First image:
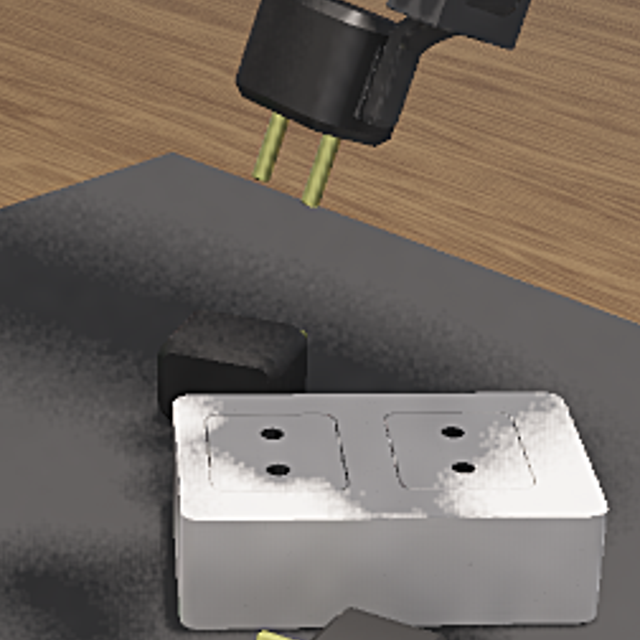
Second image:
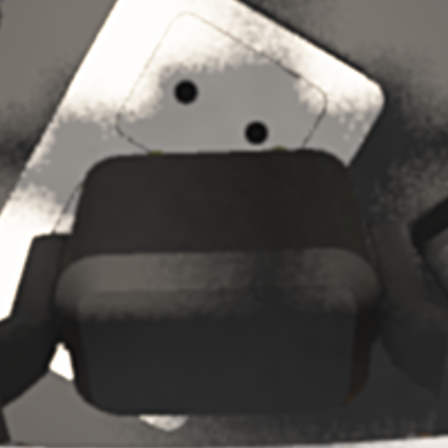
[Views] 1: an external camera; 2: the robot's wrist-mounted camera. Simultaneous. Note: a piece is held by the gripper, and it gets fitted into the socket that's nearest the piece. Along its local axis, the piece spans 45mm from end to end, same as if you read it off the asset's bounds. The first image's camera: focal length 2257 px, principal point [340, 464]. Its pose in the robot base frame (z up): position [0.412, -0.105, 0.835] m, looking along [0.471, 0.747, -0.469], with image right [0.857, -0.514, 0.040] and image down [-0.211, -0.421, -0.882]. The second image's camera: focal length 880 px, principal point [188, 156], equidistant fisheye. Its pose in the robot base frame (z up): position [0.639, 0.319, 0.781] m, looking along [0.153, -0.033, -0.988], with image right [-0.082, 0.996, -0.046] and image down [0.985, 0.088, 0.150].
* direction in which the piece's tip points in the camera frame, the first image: [-0.32, 0.92, 0.23]
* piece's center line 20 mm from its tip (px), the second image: [218, 231]
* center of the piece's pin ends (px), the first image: [284, 192]
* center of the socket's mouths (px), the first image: [275, 451]
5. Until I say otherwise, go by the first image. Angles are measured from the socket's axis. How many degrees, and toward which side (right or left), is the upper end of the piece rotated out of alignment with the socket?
16.8° to the right
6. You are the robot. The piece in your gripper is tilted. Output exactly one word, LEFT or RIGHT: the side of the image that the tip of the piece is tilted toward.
LEFT
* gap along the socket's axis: 68 mm
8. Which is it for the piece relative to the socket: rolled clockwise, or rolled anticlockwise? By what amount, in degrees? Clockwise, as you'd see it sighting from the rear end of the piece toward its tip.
32.4° anticlockwise
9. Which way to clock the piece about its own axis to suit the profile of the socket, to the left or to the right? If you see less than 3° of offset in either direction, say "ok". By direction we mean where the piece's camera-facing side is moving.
left
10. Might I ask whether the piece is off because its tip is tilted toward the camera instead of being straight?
Yes
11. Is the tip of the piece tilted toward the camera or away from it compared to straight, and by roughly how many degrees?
Toward the camera, 13.4°
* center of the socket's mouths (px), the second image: [221, 112]
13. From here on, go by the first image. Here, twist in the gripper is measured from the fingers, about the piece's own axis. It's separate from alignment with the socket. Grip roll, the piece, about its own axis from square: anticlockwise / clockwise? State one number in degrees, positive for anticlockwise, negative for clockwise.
0.0
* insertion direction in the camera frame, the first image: [-0.04, 0.88, 0.47]
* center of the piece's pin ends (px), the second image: [217, 158]
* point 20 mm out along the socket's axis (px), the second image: [220, 122]
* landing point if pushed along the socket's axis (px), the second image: [221, 114]
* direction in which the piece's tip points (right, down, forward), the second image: [0.03, -0.50, 0.87]
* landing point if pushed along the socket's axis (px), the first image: [276, 451]
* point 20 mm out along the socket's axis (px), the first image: [277, 378]
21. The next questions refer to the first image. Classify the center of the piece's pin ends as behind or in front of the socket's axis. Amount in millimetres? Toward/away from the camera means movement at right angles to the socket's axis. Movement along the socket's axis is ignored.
0 mm
